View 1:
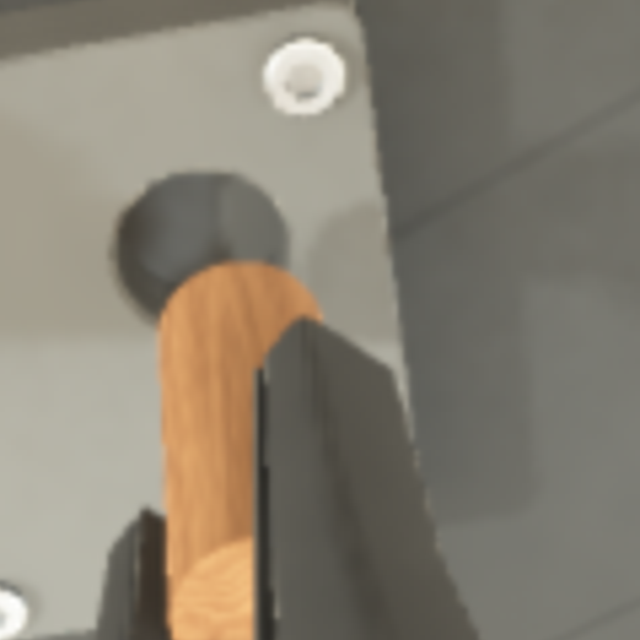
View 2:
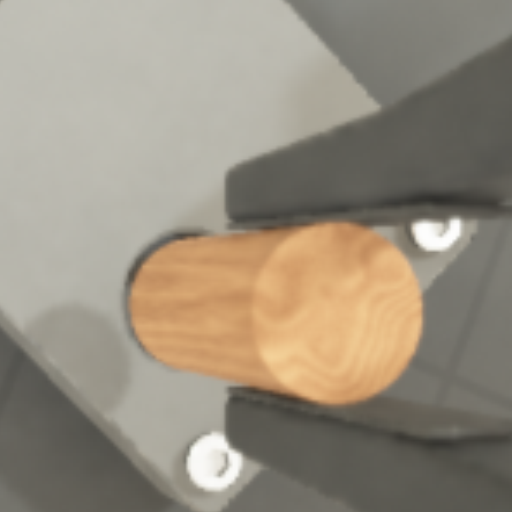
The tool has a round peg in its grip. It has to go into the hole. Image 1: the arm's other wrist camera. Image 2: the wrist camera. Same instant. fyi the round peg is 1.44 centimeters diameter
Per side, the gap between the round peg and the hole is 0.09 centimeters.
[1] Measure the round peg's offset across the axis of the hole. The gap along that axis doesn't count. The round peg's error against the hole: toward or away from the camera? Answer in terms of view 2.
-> Toward
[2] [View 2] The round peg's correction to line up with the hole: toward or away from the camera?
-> Away
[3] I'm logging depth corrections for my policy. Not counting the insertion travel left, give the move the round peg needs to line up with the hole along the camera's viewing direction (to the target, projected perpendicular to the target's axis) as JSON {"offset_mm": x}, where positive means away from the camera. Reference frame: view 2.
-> {"offset_mm": 3.6}
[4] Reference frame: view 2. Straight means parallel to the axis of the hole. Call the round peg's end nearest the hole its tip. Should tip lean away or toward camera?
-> toward
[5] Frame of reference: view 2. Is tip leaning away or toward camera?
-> away
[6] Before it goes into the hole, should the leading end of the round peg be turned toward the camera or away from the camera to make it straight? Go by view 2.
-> toward
